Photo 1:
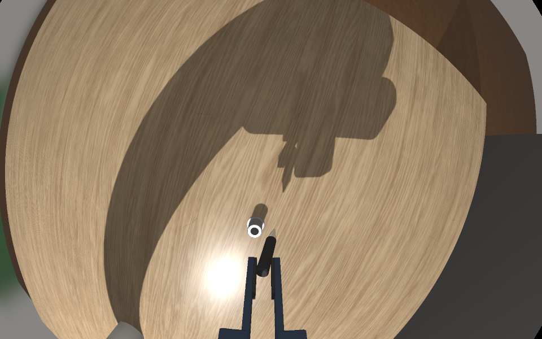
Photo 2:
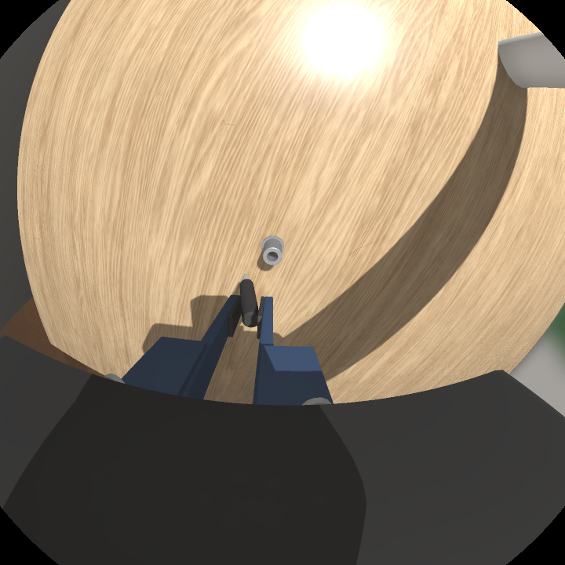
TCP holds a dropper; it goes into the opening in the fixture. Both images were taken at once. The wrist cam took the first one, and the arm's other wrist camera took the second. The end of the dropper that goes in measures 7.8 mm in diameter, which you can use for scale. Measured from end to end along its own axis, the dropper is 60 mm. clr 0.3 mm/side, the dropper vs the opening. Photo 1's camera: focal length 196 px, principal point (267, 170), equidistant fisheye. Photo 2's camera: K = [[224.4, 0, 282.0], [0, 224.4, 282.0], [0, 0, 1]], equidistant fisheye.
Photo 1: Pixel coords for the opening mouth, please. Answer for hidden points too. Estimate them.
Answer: (254, 231)

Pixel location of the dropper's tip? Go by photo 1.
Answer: (274, 229)

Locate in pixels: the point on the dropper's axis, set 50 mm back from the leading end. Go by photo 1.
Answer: (264, 263)

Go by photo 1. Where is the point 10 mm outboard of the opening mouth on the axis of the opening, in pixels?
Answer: (253, 235)

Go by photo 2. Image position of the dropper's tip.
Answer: (245, 274)

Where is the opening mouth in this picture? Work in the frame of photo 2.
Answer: (272, 256)

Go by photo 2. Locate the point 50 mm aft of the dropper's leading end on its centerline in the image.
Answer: (250, 309)

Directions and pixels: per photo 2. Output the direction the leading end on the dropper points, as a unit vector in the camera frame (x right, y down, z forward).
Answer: [-0.20, -0.39, 0.90]

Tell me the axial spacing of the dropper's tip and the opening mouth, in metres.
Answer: 0.014 m

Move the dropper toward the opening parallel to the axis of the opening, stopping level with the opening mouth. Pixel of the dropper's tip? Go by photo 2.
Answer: (247, 265)

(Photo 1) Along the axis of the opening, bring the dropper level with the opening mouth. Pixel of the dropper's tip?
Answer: (273, 224)

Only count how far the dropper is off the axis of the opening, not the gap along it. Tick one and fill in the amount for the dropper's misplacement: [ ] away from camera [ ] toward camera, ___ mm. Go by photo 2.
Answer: Away from camera, 10 mm

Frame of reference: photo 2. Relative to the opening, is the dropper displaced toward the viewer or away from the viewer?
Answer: Away from the viewer

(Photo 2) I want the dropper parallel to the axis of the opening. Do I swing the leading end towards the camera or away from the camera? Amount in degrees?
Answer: towards, 9°

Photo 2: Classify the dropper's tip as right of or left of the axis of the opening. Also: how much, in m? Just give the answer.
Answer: left, 0.018 m

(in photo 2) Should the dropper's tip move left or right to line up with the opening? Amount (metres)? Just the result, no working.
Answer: right, 0.018 m

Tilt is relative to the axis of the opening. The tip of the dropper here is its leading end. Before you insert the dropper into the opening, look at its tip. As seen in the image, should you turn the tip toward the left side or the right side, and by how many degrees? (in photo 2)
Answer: The right side, 9 degrees

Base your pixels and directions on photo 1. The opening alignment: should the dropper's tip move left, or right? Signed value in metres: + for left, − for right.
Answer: +0.019

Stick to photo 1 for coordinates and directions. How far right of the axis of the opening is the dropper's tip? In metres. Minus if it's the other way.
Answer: +0.019
